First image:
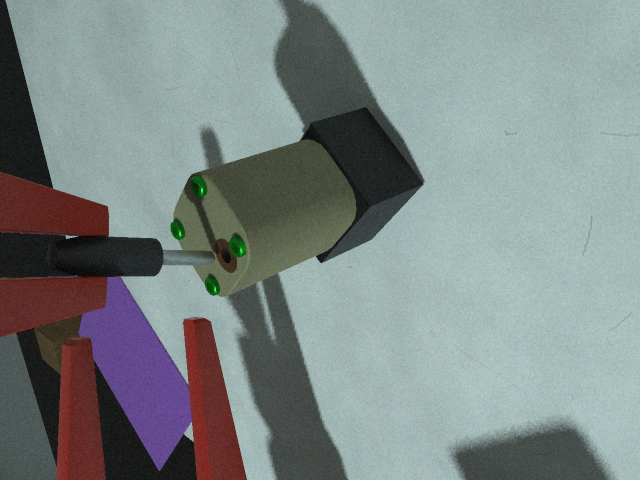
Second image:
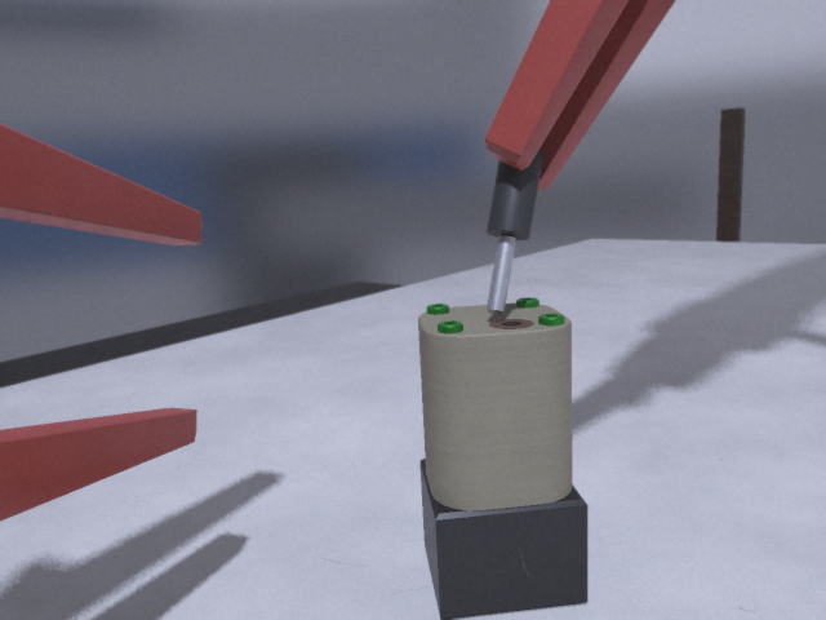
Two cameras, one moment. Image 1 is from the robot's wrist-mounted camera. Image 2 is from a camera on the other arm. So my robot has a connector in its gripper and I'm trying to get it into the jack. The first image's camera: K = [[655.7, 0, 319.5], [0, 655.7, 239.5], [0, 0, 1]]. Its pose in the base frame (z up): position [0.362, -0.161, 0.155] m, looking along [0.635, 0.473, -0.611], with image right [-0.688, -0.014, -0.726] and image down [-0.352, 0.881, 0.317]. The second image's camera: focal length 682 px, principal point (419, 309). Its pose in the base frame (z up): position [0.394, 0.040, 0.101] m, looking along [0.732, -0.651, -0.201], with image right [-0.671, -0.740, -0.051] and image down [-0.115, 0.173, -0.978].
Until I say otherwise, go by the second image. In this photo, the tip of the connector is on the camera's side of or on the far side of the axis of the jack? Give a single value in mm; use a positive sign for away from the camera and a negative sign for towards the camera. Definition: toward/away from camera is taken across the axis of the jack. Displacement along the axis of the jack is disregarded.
1.3
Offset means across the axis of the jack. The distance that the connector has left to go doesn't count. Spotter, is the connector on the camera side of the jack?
No
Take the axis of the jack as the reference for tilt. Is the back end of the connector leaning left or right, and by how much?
Right, 11°
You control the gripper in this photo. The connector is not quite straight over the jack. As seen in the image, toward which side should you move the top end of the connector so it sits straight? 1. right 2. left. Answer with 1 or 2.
2
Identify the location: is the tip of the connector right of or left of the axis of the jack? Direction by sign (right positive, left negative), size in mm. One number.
-3.6
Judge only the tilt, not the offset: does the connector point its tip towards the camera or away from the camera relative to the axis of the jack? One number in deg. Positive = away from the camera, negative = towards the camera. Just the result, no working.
-18
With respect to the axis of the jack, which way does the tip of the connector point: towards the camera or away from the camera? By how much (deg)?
18 deg towards
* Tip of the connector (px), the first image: (211, 258)
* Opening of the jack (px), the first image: (226, 255)
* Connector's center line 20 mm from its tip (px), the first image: (146, 257)
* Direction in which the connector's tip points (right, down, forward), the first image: [0.71, 0.03, 0.70]
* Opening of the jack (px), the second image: (511, 324)
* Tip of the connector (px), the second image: (494, 313)
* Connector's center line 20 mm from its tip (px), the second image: (509, 226)
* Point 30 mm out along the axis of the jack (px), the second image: (508, 186)
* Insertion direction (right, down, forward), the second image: [0.05, 0.98, 0.20]
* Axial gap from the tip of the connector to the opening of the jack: 2.2 mm
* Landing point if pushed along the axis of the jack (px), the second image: (495, 323)
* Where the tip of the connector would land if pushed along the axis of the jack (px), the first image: (218, 255)
